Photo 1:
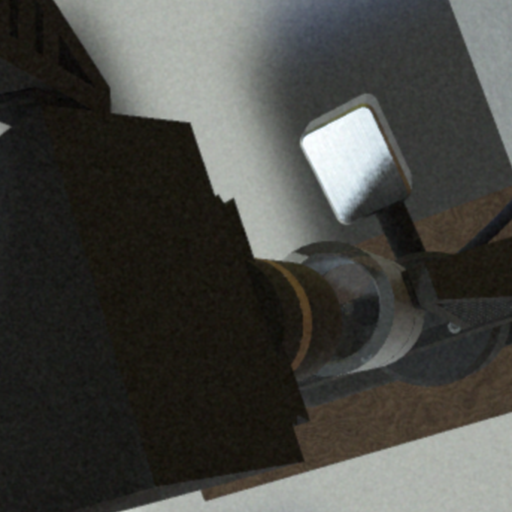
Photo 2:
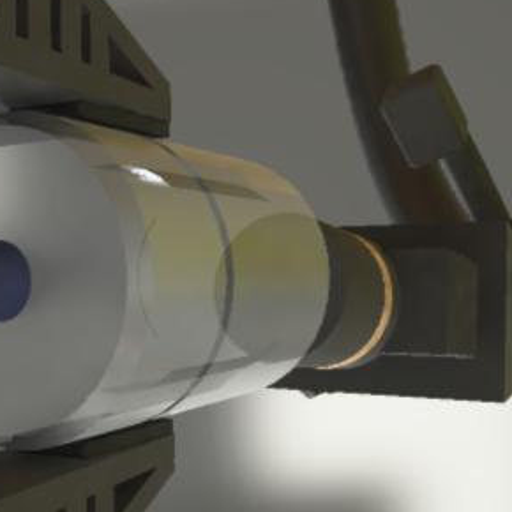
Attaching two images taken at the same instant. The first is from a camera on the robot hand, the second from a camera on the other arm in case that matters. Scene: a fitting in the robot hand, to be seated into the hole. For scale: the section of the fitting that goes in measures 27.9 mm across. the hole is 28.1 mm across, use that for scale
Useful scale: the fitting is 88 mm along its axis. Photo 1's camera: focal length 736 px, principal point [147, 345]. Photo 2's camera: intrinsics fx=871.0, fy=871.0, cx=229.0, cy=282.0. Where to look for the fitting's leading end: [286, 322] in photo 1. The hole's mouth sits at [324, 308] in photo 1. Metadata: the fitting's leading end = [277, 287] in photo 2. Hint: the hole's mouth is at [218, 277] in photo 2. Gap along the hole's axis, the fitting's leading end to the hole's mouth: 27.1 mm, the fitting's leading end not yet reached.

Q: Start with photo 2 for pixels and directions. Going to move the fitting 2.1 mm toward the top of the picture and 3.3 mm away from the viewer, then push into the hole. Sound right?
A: No. That move goes the wrong way. Swing the fitting's rear end 7° toward the top of the picture, pivoting on its tip. Move the fitting 2.1 mm toward the top of the picture and 3.3 mm toward the viewer. Then slide it straight in.
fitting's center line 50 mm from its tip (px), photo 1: [162, 327]
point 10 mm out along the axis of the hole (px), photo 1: [313, 307]
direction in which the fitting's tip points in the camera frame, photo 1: [0.59, -0.05, 0.81]
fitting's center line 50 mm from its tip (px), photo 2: [373, 308]
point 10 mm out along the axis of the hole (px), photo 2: [249, 276]
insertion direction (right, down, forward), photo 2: [-0.48, 0.01, -0.88]
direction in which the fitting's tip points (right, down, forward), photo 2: [-0.49, -0.10, -0.87]
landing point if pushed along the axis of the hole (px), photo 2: [200, 291]
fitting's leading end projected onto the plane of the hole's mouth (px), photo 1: [320, 323]
